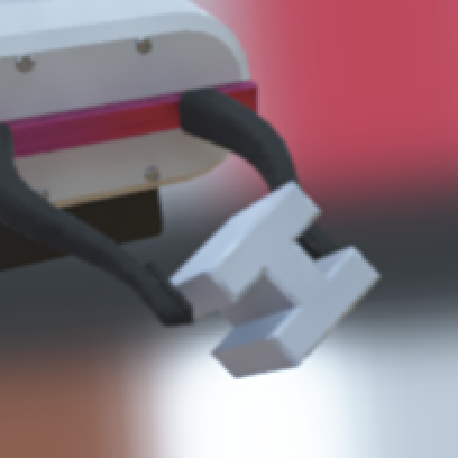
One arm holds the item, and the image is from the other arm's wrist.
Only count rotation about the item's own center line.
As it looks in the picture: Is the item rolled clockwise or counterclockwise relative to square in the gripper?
Counterclockwise
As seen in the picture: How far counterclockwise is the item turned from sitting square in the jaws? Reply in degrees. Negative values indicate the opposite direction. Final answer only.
30
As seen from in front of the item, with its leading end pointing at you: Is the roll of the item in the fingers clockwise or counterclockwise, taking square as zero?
Counterclockwise
